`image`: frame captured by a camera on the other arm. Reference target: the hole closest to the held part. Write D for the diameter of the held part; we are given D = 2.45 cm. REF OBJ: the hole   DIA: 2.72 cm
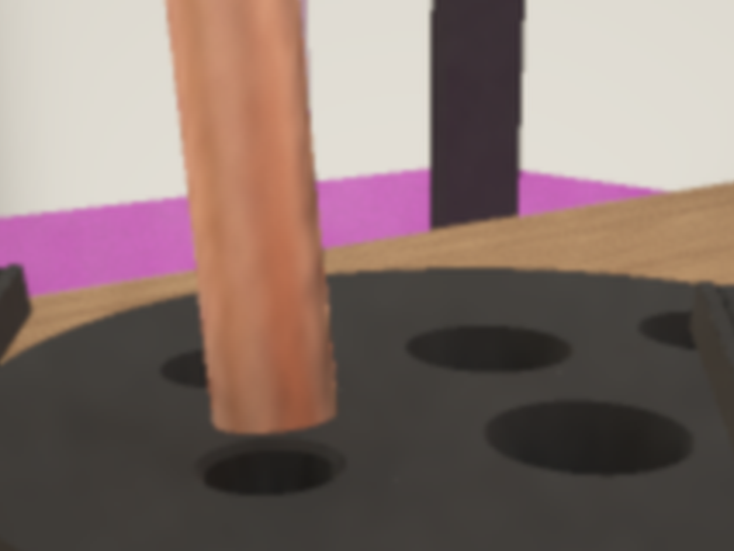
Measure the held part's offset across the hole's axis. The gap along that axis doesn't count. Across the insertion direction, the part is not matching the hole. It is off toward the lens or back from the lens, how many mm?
Toward the lens, 2.9 mm.

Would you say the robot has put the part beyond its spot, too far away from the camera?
No

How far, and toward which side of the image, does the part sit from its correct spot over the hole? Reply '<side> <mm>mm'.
right 1.6mm

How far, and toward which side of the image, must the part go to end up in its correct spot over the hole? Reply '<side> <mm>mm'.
left 1.6mm

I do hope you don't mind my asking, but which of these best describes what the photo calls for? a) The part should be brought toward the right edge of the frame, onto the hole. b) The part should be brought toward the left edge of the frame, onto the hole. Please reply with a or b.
b

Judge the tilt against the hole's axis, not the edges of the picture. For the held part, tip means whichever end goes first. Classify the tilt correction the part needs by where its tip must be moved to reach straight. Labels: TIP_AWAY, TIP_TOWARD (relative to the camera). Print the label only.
TIP_AWAY

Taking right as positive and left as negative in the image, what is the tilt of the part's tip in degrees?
3°
